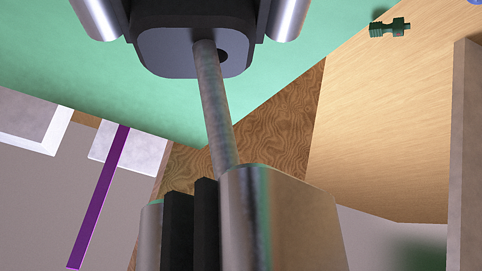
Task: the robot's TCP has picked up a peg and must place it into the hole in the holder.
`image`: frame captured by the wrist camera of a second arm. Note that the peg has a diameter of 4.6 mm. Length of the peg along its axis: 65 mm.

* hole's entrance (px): (212, 56)
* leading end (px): (204, 46)
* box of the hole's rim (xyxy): [197, 47, 228, 64]
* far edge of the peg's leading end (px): (204, 53)
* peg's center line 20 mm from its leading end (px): (222, 143)
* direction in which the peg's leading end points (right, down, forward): [-0.20, -0.92, 0.34]

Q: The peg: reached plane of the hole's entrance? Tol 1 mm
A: yes
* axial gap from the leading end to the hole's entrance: 0.5 mm
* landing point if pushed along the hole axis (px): (204, 44)

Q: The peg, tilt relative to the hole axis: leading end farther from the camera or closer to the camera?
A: farther

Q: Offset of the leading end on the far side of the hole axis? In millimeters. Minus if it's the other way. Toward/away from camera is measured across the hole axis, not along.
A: -4.2

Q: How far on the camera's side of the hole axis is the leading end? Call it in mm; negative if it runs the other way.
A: 4.2

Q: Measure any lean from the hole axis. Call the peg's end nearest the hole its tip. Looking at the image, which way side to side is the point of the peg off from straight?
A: Left

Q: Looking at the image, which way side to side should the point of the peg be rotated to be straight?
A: Right
